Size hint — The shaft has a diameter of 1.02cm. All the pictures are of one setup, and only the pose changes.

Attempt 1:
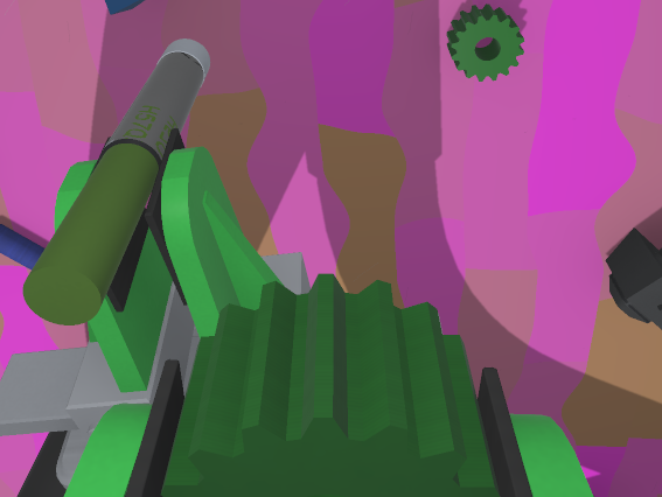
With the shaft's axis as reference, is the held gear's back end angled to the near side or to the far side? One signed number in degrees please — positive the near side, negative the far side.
-1
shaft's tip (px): (62, 296)
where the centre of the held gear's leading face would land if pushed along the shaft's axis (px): (329, 302)

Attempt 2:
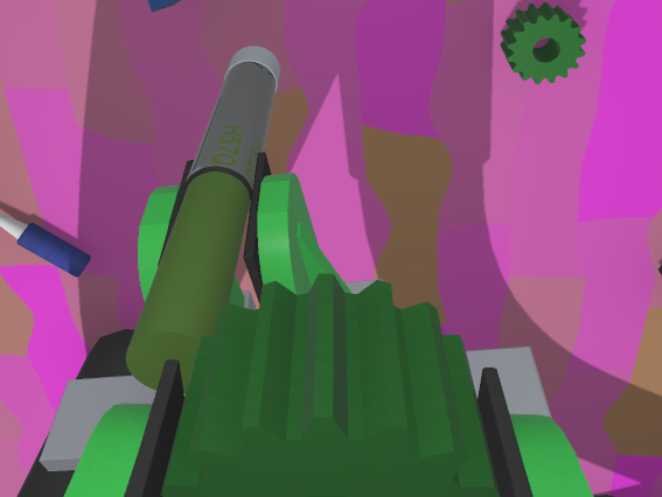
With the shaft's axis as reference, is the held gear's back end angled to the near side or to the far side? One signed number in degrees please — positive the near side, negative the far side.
0
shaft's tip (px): (170, 363)
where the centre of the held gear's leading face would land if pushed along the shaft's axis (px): (331, 376)

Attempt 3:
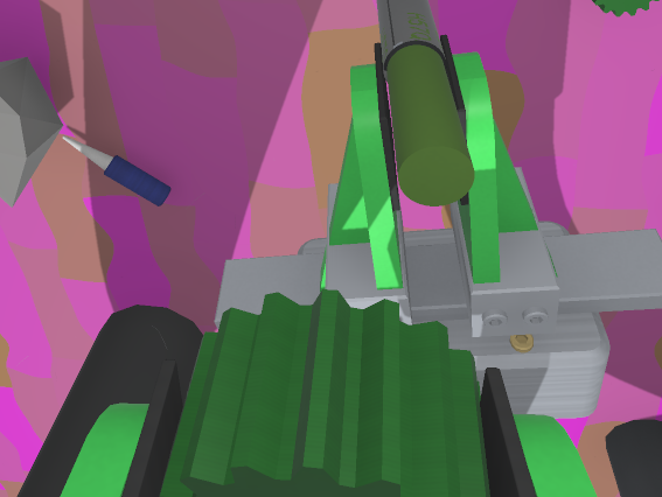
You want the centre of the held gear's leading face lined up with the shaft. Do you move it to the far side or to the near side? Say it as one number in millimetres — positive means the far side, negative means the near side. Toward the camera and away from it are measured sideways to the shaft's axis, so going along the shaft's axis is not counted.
-9.2
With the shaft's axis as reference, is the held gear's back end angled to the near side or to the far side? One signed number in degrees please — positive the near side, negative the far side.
-6
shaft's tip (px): (436, 177)
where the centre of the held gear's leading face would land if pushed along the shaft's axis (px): (339, 233)

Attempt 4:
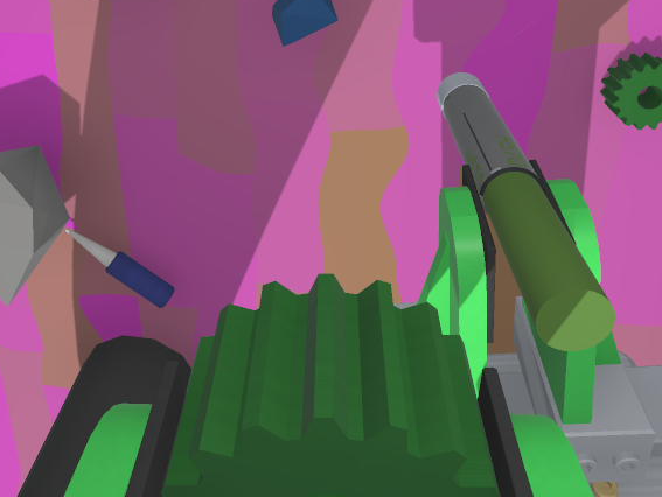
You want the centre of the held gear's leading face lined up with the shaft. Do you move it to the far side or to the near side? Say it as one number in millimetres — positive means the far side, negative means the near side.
+10.4
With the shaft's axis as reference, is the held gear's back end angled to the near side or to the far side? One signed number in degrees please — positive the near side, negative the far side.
-5
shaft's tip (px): (575, 320)
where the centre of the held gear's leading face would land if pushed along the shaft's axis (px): (332, 302)

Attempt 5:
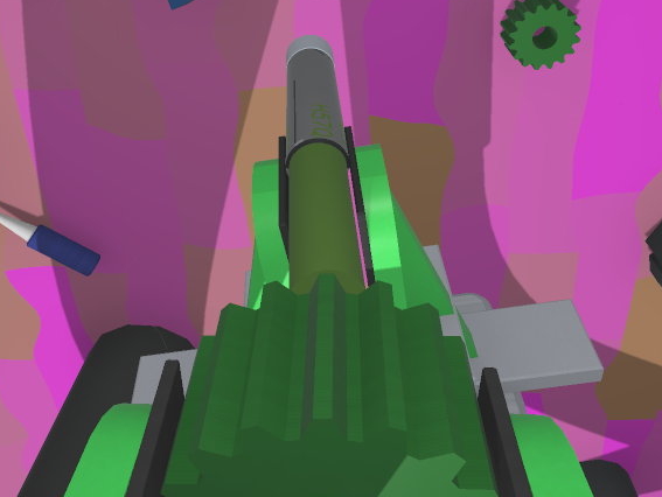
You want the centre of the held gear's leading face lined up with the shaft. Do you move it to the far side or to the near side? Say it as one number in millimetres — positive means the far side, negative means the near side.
0.0
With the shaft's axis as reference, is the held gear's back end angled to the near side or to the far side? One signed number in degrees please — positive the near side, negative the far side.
0
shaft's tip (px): (327, 299)
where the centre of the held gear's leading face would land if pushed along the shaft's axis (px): (326, 300)

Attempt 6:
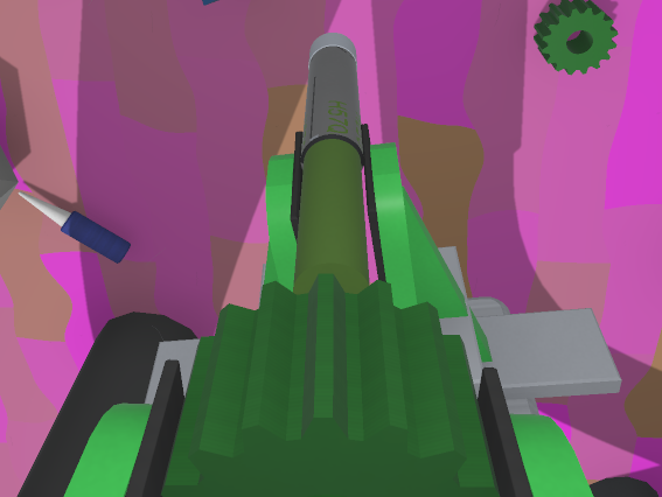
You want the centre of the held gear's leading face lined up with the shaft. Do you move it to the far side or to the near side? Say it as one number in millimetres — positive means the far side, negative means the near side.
0.0
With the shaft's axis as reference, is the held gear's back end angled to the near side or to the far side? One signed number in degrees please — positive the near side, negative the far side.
0
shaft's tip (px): (331, 292)
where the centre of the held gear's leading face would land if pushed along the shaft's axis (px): (331, 292)

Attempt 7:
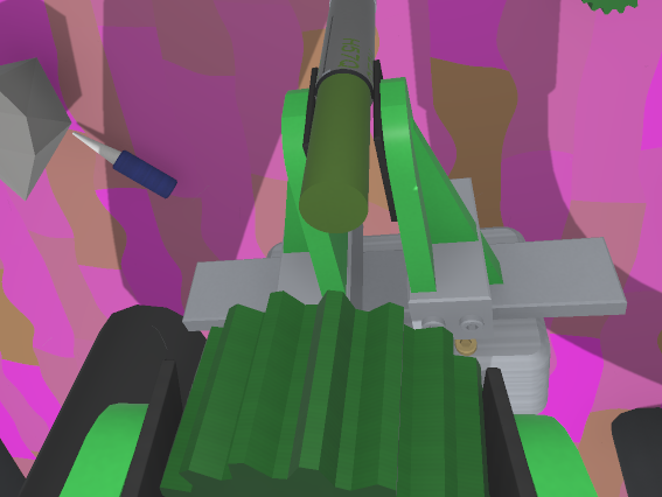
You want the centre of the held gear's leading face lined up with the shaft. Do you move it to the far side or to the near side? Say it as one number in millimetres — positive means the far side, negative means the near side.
-1.5
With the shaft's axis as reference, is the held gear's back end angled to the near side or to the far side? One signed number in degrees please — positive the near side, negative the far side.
-6
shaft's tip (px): (333, 208)
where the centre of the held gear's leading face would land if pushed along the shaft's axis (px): (350, 217)

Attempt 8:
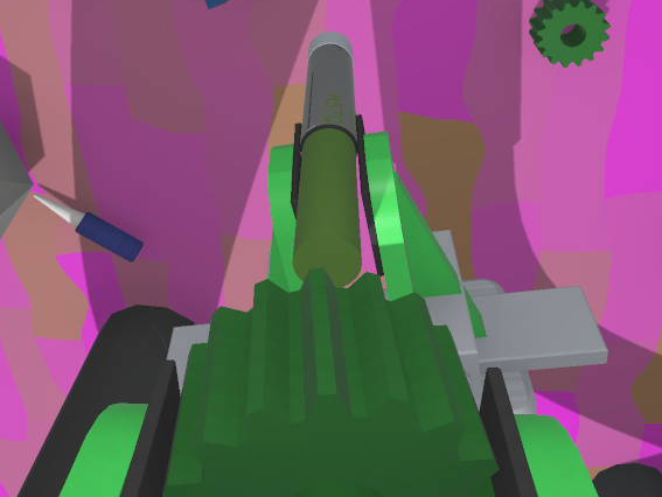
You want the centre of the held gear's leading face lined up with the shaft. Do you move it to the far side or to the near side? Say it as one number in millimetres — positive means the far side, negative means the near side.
+2.2
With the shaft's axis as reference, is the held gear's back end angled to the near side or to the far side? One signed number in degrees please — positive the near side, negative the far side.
+5
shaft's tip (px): (327, 263)
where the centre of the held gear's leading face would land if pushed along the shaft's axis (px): (325, 251)
